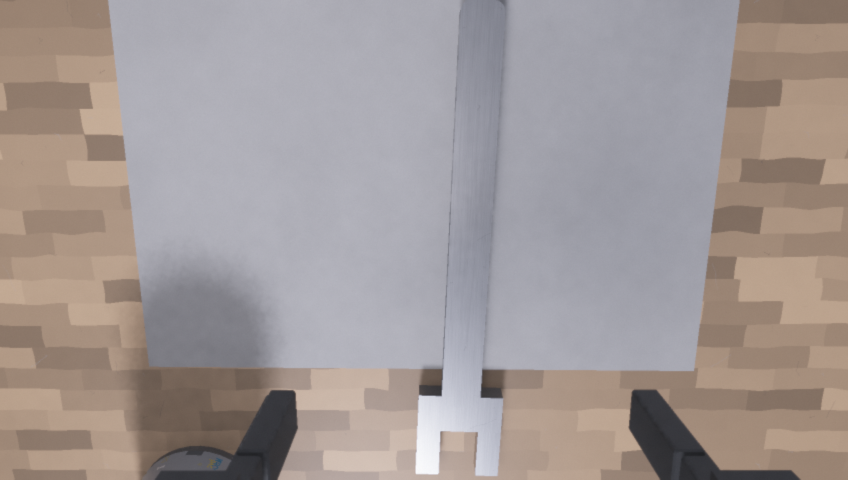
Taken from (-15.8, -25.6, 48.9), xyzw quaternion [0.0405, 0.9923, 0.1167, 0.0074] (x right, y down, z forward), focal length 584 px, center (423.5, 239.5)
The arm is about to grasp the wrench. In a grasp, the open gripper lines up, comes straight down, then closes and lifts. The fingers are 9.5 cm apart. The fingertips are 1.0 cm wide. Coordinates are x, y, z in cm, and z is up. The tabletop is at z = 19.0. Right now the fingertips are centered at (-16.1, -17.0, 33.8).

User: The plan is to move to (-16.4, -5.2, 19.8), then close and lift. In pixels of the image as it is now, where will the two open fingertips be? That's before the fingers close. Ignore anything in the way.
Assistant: (383, 471) and (551, 471)

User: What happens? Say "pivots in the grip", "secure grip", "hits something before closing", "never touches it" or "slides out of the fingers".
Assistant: pivots in the grip

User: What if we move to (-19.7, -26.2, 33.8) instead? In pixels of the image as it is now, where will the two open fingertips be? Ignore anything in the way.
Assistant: (389, 67) and (773, 65)

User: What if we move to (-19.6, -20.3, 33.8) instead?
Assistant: (409, 289) and (759, 288)
